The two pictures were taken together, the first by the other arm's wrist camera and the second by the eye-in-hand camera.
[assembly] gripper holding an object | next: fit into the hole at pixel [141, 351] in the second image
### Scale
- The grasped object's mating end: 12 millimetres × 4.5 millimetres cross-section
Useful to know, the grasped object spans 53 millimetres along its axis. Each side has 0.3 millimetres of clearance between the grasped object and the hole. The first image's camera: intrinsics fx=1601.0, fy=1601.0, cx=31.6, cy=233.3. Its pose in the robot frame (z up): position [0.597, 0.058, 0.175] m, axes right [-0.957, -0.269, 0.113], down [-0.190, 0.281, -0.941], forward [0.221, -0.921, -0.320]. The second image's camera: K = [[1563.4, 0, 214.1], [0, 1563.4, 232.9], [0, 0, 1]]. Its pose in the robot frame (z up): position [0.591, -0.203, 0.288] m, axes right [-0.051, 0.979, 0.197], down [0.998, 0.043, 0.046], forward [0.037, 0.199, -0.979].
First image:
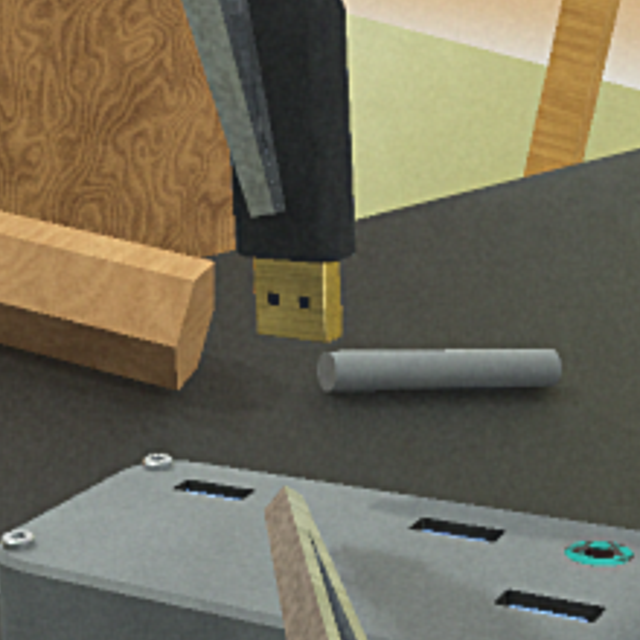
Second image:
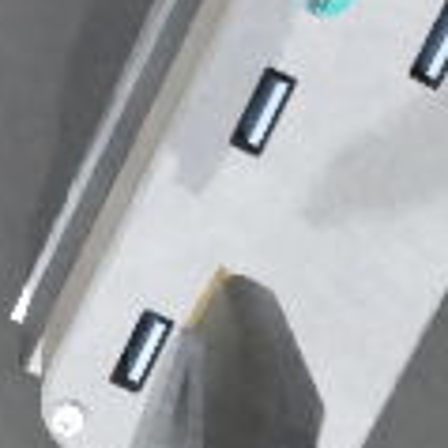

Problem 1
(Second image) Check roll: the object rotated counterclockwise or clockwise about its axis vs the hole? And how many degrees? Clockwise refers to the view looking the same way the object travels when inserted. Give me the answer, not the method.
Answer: 5° clockwise
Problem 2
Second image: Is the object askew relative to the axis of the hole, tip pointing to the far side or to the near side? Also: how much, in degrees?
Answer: 0°
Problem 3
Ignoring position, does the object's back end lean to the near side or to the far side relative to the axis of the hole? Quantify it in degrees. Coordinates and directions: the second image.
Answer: 0°
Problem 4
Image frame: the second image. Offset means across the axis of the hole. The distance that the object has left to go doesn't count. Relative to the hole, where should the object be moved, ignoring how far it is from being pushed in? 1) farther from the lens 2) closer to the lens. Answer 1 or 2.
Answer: 1
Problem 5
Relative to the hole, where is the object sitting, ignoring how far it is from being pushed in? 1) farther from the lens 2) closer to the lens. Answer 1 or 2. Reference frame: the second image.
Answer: 2
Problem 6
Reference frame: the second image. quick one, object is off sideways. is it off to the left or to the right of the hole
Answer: to the right
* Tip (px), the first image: (299, 335)
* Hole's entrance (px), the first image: (213, 489)
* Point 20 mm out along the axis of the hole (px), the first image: (205, 365)
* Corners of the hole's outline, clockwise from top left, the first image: (170, 489), (187, 478), (257, 490), (240, 500)
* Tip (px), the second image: (211, 311)
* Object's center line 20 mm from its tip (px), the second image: (226, 364)
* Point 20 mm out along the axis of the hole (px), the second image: (148, 401)
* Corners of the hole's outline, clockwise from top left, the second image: (144, 307), (176, 321), (138, 395), (107, 381)
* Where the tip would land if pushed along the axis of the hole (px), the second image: (194, 254)
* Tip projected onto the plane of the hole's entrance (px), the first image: (308, 506)
